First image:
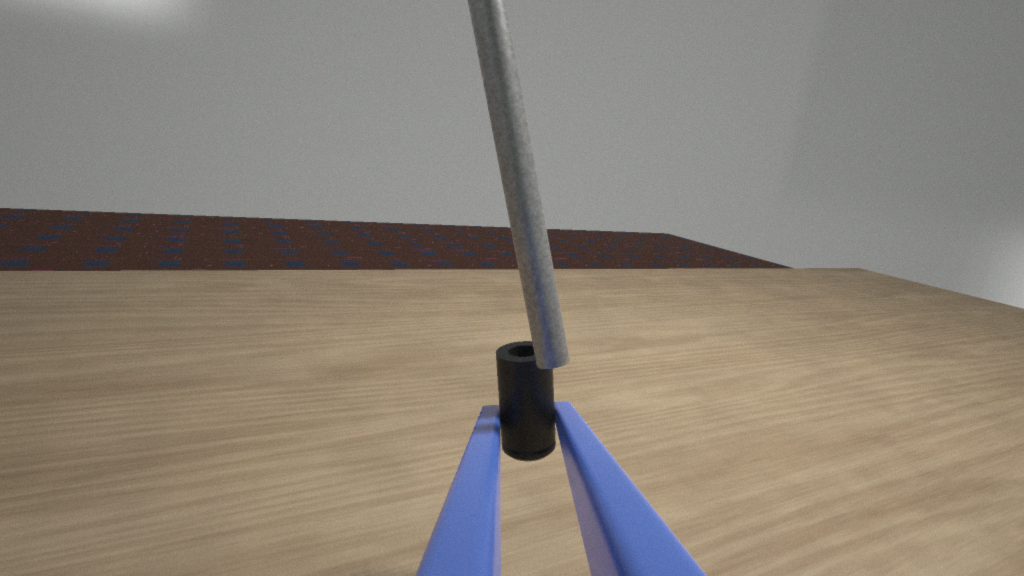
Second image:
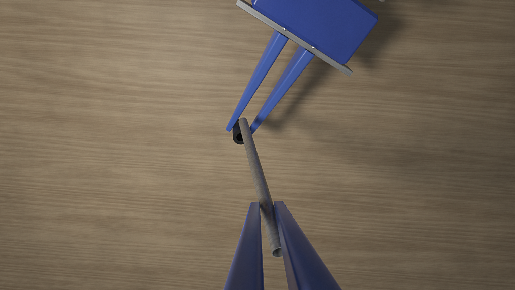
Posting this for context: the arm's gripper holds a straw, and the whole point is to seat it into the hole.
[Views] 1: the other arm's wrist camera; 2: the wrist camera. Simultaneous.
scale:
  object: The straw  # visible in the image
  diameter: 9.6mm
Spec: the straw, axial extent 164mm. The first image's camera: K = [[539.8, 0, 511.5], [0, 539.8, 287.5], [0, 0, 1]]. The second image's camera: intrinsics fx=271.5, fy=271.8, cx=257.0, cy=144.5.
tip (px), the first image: [553, 362]
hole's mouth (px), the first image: [523, 350]
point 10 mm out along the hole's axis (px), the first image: [522, 321]
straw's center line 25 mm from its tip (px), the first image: [537, 278]
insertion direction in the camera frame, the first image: [0.05, 0.97, 0.25]
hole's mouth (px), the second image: [241, 137]
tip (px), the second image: [243, 121]
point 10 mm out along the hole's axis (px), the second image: [241, 141]
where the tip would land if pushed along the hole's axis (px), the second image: [242, 120]
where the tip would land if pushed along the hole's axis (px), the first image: [553, 372]

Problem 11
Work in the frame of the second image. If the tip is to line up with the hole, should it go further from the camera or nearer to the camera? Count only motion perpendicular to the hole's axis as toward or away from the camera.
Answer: further

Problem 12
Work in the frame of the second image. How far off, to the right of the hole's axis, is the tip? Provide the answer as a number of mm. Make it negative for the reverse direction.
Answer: 4.3

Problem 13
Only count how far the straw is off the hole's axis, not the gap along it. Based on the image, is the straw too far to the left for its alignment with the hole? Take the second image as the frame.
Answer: No

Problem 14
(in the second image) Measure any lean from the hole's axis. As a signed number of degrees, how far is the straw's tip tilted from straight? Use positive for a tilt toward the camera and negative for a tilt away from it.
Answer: +8°

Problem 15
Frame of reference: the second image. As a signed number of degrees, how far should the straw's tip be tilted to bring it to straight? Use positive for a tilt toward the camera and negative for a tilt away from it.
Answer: -8°

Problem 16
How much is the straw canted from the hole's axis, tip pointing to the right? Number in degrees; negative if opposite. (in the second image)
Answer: -4

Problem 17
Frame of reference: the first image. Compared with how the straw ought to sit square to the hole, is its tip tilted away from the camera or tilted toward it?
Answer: Toward it

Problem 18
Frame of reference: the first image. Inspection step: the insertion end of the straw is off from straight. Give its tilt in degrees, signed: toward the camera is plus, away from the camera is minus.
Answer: 4°

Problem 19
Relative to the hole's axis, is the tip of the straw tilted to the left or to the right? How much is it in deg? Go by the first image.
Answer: 8° right
